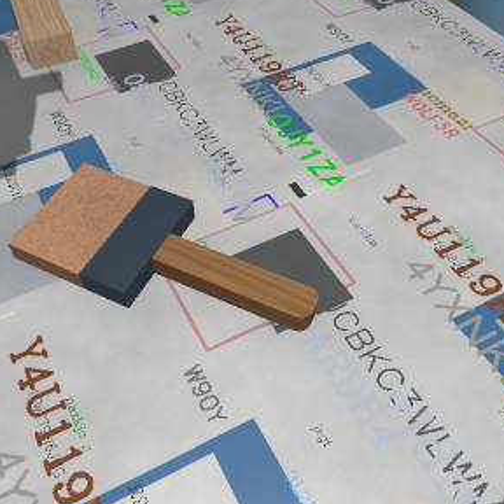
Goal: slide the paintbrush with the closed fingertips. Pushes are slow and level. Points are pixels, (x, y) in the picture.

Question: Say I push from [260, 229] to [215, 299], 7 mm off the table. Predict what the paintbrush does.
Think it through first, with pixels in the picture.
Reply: In the picture, it goes mostly down.
The center of mass is at [142, 244].
The push's line passes right of the center of mass.
Pushing down, right of the center of mass, turns it clockwise.
Answer: It slides, and turns clockwise by about 25° (seen from above).
